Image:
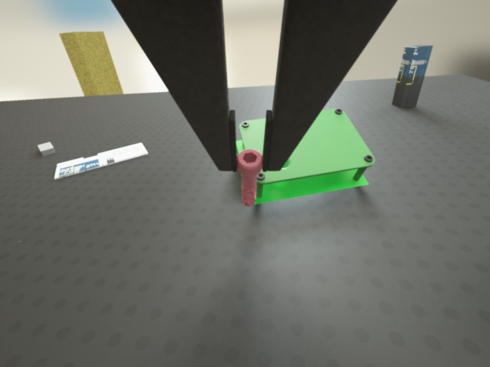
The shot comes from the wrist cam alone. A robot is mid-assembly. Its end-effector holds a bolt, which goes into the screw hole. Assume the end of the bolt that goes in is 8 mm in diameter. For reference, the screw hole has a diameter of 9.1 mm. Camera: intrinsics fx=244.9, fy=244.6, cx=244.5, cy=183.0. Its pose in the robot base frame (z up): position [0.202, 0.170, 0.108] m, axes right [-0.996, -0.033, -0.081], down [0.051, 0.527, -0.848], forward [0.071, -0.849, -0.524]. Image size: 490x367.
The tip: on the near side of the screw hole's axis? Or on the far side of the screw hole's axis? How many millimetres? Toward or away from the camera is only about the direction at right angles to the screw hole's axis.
39 mm to the near side
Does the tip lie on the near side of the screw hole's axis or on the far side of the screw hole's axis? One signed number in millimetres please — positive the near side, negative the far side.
39
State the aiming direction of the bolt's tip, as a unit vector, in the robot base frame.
[0.09, -0.40, -0.91]
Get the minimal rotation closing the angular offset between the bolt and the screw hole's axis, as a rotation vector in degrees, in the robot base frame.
[0, 0, 0]
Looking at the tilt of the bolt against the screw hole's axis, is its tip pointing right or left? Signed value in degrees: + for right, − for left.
0.0
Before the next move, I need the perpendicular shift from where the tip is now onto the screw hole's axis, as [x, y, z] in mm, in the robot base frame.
[-24.4, -33.6, 12.4]
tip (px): [248, 201]
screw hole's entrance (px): [282, 162]
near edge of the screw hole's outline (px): [282, 167]
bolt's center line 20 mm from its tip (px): [249, 182]
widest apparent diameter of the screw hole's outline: 13 px
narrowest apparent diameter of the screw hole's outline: 10 px
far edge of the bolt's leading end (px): [249, 195]
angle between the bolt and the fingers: 0.0 degrees
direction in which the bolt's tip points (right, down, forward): [0.00, 0.57, 0.82]
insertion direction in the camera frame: [0.00, 0.57, 0.82]
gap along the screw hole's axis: 7 mm
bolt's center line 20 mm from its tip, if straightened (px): [249, 182]
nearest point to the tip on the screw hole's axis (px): [284, 155]
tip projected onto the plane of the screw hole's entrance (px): [248, 206]
